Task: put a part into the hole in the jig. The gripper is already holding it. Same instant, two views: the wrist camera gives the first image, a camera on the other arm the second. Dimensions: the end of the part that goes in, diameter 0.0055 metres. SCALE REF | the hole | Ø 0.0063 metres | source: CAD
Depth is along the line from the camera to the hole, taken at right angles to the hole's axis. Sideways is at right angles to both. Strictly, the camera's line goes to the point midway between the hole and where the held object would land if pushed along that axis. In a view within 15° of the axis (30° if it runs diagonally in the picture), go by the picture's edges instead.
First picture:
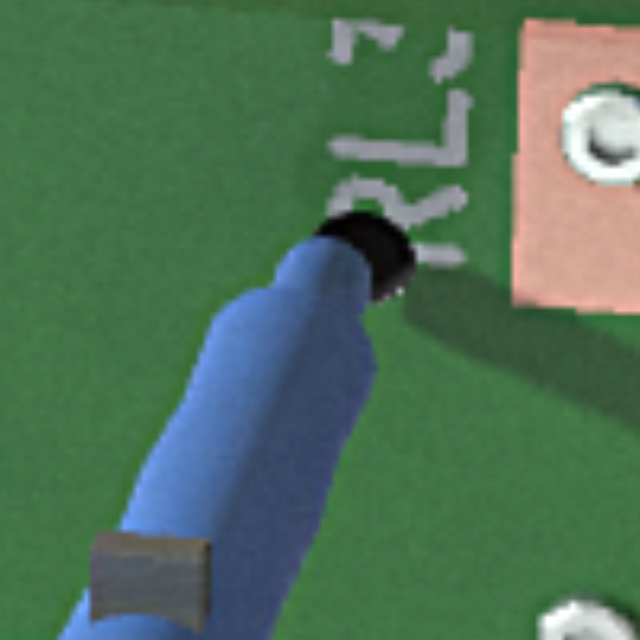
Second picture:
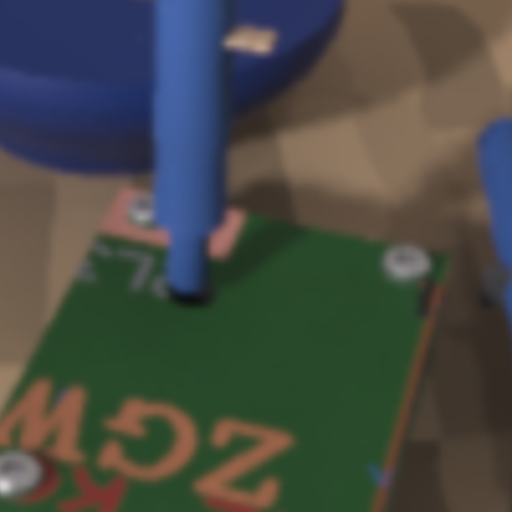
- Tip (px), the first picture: (327,277)
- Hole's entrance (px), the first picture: (362,258)
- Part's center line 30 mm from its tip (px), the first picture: (212,543)
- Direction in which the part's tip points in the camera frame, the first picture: [0.00, -0.40, 0.92]
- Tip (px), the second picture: (188,280)
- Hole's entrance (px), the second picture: (192,293)
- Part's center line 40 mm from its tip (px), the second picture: (196,9)
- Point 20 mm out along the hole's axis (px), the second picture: (202,166)
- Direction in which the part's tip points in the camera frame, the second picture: [0.00, 0.78, 0.62]
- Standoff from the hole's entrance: 3.2 mm
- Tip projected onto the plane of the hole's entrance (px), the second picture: (186,299)
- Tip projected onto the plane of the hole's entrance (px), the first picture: (336,251)

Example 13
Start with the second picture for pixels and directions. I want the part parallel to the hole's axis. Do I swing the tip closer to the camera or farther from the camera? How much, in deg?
Closer, 1°

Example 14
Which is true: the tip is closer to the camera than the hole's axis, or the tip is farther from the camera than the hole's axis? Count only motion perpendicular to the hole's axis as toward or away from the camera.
Closer

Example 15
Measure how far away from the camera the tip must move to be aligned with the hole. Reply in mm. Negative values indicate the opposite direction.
+1.4

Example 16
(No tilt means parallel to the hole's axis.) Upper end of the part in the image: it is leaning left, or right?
left

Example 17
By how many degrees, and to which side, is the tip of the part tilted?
2° to the right

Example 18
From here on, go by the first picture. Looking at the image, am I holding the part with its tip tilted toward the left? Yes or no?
No

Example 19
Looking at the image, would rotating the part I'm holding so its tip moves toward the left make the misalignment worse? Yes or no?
No
